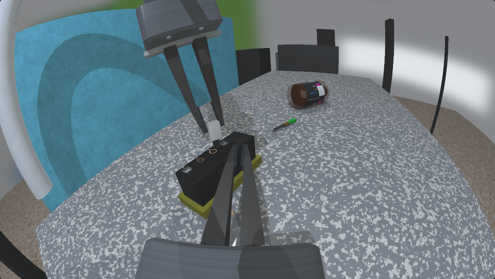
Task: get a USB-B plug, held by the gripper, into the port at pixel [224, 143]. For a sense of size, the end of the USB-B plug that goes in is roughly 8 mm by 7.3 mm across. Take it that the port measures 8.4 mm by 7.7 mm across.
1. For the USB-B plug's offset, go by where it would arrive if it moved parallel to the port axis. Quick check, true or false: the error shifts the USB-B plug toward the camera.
True
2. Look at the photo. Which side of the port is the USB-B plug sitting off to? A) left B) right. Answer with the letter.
A
